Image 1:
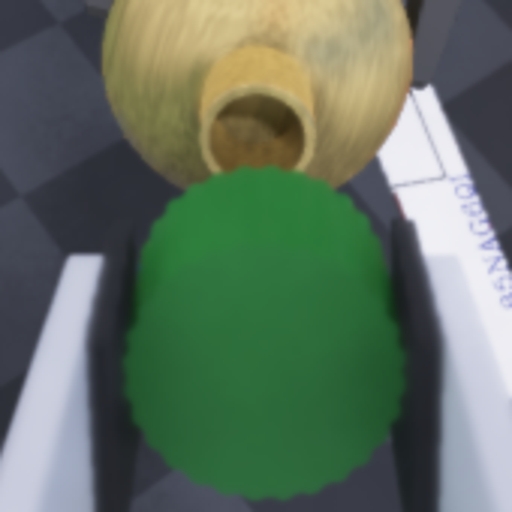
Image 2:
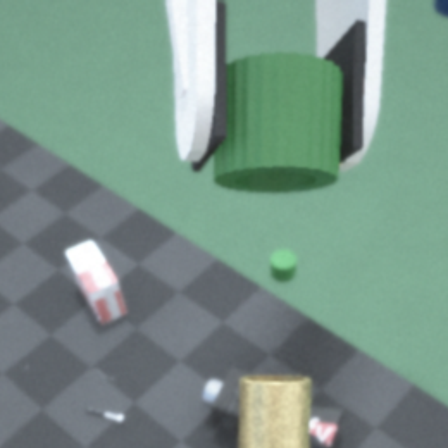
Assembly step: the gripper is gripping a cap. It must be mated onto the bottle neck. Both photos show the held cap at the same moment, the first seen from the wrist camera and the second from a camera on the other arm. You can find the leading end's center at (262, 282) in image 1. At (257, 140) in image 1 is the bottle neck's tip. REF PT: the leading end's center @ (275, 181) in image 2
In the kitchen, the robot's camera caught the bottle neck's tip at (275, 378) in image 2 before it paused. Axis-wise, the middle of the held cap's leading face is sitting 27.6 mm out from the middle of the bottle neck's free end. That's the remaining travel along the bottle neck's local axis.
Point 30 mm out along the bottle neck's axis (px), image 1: (257, 288)
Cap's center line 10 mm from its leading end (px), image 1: (263, 350)
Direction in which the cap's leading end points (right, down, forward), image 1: [0.05, -0.25, 0.97]
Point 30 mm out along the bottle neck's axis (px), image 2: (279, 161)
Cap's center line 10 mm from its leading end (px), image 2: (276, 104)
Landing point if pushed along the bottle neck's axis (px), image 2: (271, 378)
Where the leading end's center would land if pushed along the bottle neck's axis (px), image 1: (260, 147)
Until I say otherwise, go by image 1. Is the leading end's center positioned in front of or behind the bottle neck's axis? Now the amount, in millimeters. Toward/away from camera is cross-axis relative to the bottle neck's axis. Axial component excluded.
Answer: 0.7 mm behind
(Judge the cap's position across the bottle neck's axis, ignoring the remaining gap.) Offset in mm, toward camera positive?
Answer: -0.7 mm
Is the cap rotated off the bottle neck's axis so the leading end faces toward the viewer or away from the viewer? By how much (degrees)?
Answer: 0 deg
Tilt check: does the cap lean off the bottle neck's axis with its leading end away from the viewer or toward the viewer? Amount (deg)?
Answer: 0 deg
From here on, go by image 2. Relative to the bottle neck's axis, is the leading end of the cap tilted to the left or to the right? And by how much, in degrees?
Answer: 0 deg
